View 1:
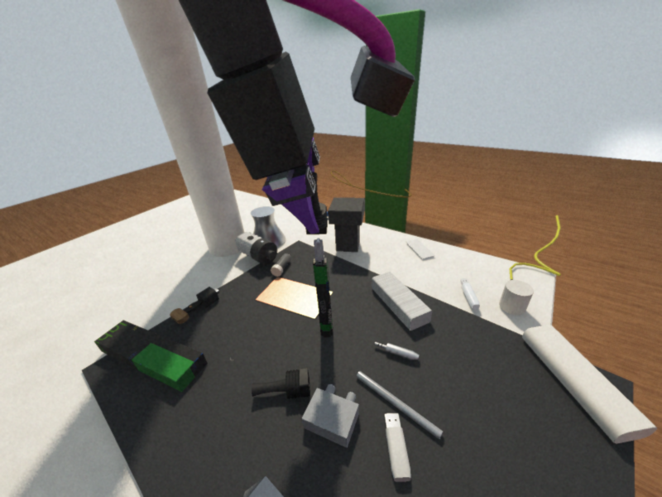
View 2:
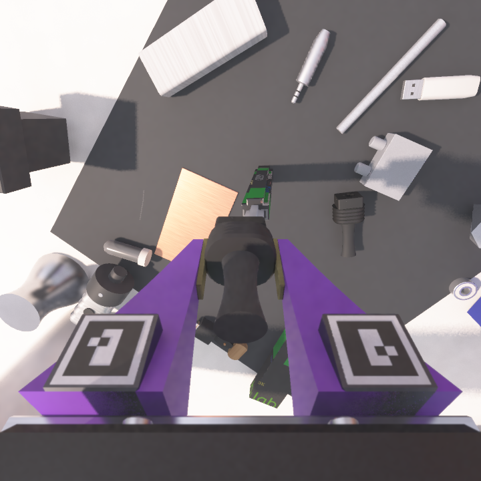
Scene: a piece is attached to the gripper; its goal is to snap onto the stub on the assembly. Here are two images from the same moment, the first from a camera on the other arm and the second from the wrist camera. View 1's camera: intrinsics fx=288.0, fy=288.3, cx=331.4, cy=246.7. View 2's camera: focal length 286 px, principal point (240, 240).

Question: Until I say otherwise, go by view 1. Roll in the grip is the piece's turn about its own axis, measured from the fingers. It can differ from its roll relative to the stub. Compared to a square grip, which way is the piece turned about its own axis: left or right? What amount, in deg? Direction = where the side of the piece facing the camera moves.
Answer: 0°
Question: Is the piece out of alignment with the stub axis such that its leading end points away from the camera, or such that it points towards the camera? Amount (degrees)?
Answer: Away, 7°
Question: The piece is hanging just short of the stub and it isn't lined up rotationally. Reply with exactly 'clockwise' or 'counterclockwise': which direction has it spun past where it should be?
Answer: clockwise
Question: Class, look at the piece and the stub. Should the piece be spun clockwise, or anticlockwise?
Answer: anticlockwise
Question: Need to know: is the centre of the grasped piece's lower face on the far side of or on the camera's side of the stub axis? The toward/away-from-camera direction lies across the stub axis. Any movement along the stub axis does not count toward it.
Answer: Far side
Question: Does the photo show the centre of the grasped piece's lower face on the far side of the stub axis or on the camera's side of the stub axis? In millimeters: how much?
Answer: Far side, 3.6 mm
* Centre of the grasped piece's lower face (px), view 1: (317, 228)
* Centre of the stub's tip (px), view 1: (318, 239)
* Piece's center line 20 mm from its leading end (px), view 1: (315, 210)
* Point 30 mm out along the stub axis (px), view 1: (315, 210)
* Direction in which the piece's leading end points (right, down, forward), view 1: [0.05, 0.77, 0.63]
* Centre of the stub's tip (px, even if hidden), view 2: (251, 229)
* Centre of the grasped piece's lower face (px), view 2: (240, 238)
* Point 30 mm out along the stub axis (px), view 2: (243, 261)
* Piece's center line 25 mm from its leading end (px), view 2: (240, 268)
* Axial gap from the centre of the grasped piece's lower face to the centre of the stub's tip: 9.7 mm
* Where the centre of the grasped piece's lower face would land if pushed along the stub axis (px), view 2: (243, 229)
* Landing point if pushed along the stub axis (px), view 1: (318, 237)
